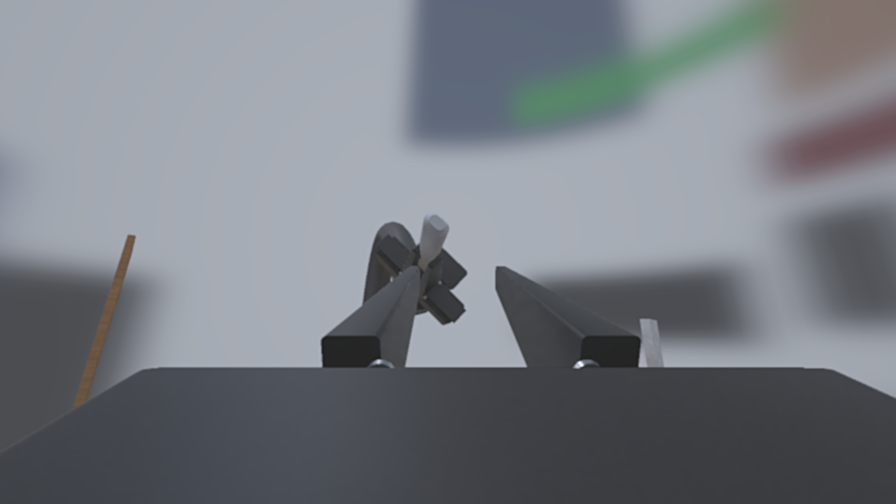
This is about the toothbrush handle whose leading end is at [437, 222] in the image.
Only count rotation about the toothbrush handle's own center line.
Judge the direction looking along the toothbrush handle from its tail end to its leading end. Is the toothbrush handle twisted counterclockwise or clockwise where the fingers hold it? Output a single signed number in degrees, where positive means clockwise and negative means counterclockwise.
-1
